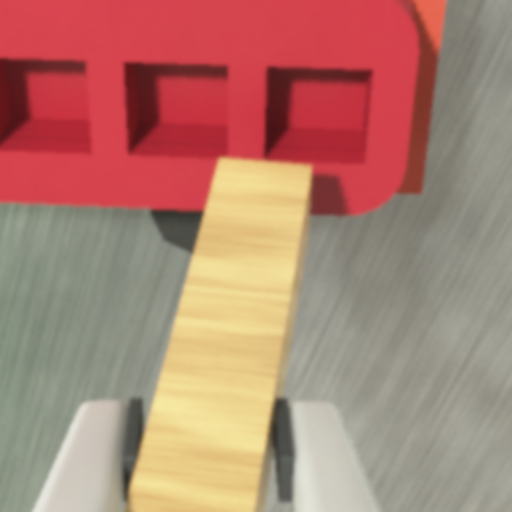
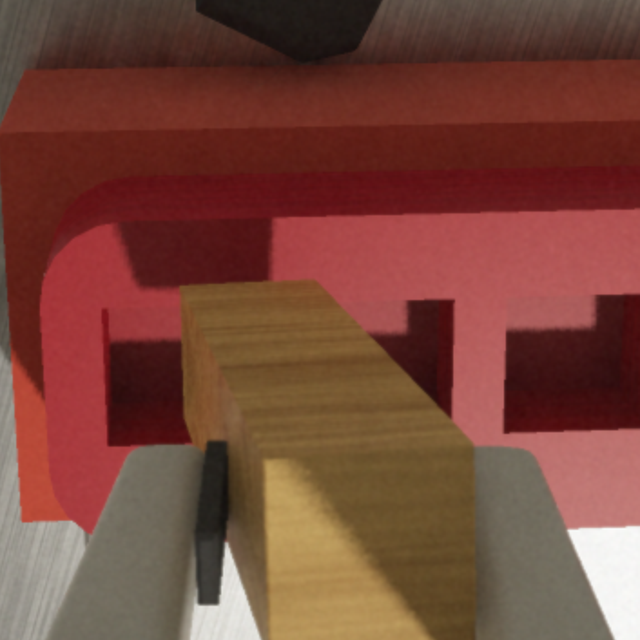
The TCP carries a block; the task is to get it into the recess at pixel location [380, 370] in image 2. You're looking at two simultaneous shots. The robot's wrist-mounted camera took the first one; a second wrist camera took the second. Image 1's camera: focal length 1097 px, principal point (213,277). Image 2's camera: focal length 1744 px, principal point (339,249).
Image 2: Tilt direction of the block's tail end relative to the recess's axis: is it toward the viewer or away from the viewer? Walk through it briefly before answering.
If it were straight, the block would be seen about 21° from end-on
It's seen about 13° from end-on
Its tail end leans 21 - 13 = 8° toward the viewer, so its tip points away from the viewer
Answer: Toward
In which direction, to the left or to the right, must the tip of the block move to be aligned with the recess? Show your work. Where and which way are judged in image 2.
Tip at (249,348), recess at (380,370)
Gap along the axis ≈ 13.5 mm
Pushed straight in, it lands at (245,307)
Its miss has a component of 120.1 px to the left
Scale that way ≈ 8.33 px/mm
Offset = 120.1 / 8.33 = 14.4 mm
Answer: Right
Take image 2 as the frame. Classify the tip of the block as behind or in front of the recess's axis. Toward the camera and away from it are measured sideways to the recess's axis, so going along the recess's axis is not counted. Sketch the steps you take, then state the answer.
Image 2: tip at (249,348), recess at (380,370)
Image 1: tip at (265,197), recess at (176,111)
Let g be the gap along the axis, d the offset away from image 2's camera, and s the offset to the right in image 2
s ≈ -14.4 mm
In image 2 it looks -6.2 mm out along the axis: 0.38 g + 0.92 d + 0.08 s = -6.2
In image 1 it looks 10.1 mm out along the axis: 0.44 g - 0.82 d + 0.35 s = 10.1
Solving: g = 13.7 mm, d = -11.1 mm
Answer: In front
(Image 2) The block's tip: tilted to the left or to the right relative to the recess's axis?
Left
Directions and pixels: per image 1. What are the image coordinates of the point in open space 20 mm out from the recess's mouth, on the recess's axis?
(163,166)
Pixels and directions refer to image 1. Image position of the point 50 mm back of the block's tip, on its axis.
(215,431)
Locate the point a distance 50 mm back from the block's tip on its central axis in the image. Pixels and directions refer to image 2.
(320,467)
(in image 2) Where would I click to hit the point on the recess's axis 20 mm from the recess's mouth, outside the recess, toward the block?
(398,437)
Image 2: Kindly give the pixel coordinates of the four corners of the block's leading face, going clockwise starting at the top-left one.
(179,285), (314,278), (317,410), (184,418)
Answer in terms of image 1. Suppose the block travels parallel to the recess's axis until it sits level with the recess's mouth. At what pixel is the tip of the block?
(268,158)
